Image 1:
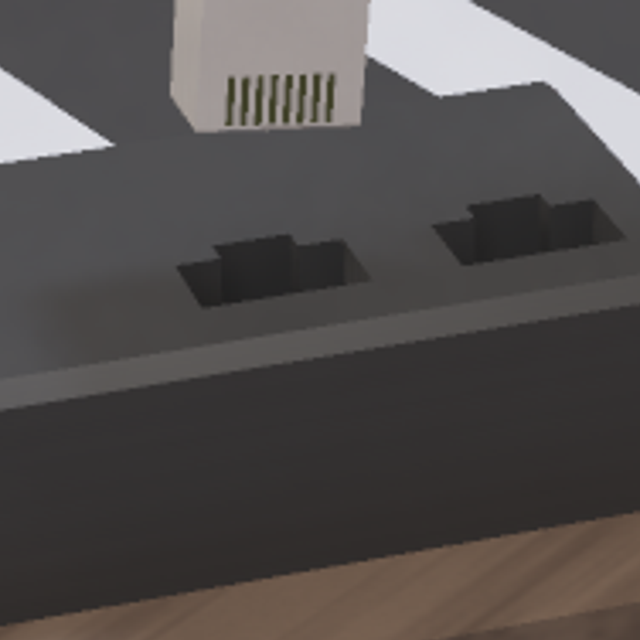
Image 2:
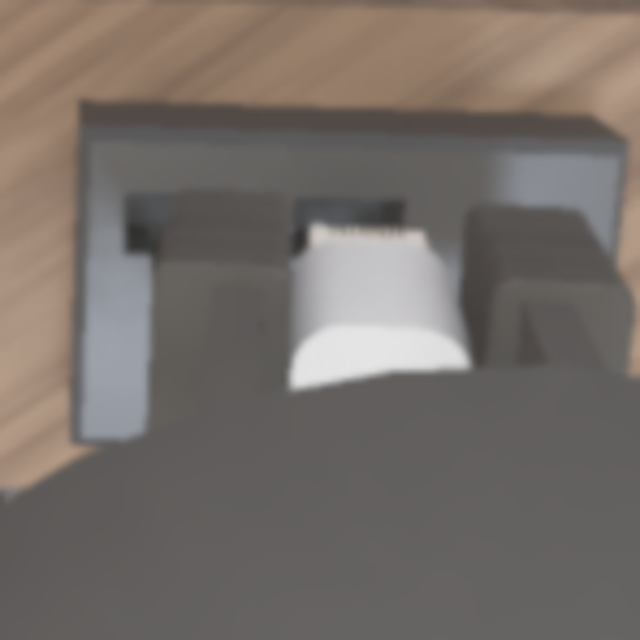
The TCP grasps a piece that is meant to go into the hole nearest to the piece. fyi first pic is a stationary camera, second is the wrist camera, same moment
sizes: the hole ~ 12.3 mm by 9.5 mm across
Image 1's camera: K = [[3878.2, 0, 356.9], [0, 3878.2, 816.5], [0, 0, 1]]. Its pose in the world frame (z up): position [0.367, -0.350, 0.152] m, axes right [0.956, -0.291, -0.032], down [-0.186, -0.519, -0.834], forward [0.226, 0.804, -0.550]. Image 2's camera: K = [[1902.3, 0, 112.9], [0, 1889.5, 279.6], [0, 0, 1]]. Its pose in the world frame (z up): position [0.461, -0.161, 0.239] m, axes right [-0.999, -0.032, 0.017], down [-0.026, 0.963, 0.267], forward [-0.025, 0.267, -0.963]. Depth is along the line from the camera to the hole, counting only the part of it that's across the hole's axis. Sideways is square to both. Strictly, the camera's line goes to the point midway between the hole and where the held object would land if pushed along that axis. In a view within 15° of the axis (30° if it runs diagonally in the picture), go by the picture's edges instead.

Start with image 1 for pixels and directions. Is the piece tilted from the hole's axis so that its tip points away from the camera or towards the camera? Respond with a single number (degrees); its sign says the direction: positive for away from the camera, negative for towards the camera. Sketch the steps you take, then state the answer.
If it were straight, the piece would be seen about 67° from end-on
It's seen about 69° from end-on
Its tail end leans 69 - 67 = 2° away from the camera, so its tip points towards the camera
So: -2

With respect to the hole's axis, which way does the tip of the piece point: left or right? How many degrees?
left, 6°

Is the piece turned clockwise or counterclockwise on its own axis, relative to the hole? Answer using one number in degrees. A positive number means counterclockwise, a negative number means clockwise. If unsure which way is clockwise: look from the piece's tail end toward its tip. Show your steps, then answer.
Across its tip, its midline runs from [182, 116] to [346, 109]
Matched to the hole, that would run from [182, 116] to [346, 109]
So it's rolled about 0°
So: 0
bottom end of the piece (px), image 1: [264, 112]
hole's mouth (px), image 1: [273, 273]
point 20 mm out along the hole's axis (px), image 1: [260, 0]
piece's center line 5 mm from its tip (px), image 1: [269, 42]
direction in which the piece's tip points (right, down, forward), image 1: [-0.08, 0.85, 0.52]
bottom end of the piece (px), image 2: [364, 258]
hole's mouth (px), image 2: [348, 230]
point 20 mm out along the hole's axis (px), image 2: [375, 277]
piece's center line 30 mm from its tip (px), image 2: [374, 342]
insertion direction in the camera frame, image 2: [-0.02, -0.27, 0.96]
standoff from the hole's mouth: 11.9 mm
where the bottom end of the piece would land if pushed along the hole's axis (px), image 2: [348, 231]
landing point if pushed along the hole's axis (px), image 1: [272, 272]
